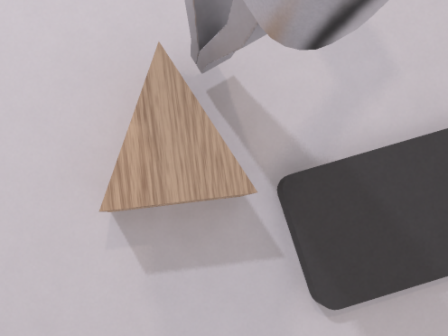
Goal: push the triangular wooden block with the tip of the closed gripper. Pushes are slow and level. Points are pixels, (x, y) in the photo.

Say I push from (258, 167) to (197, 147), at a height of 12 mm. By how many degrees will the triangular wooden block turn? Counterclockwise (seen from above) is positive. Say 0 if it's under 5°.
0
